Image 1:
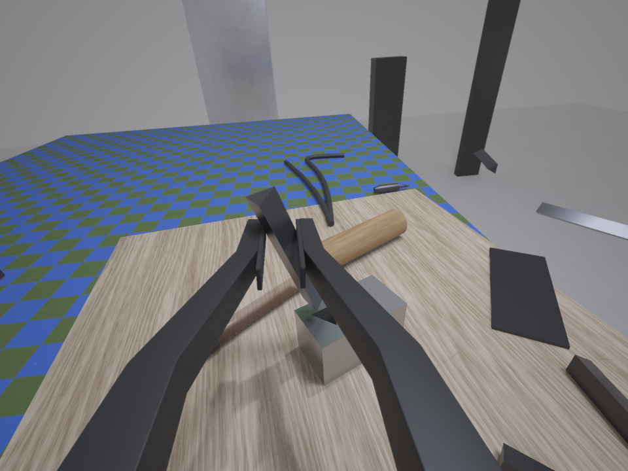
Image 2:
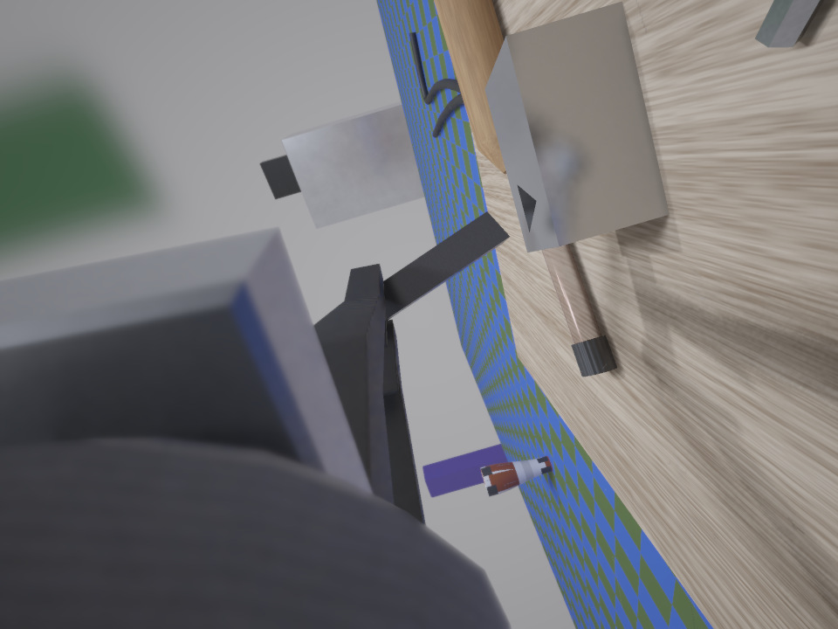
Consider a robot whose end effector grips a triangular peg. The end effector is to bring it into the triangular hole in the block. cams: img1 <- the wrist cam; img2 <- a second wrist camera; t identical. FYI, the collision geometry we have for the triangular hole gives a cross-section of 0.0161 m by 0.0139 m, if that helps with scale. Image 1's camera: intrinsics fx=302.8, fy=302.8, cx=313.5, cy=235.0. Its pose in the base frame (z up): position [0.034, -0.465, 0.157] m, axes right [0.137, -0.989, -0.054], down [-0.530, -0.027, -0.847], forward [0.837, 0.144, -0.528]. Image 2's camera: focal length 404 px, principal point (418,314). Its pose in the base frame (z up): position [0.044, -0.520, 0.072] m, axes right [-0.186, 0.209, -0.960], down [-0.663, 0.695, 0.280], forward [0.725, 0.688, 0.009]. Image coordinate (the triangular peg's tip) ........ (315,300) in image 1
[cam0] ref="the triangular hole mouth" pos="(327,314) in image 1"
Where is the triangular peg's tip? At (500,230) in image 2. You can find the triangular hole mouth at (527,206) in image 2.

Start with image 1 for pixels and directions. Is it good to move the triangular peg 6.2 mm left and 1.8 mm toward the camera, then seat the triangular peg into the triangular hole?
Not yet. That move goes the wrong way. Tilt the triangular peg's back end 15.6 deg right and 8.3 deg away from the camera, pivoting on its tip. Twist it 24.4 deg counterclockwise, as seen from its back end. Move the triangular peg 6.2 mm right and 1.8 mm toward the camera. Then guide it straight in.
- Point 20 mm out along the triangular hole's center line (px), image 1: (326,286)
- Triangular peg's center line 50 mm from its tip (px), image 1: (279,233)
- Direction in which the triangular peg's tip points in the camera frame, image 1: [0.32, 0.72, 0.62]
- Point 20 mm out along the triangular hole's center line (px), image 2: (465,224)
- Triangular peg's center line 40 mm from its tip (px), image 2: (398,298)
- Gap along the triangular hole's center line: 9.0 mm
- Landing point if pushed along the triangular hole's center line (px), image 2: (526,222)
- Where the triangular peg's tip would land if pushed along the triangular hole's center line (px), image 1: (316,312)
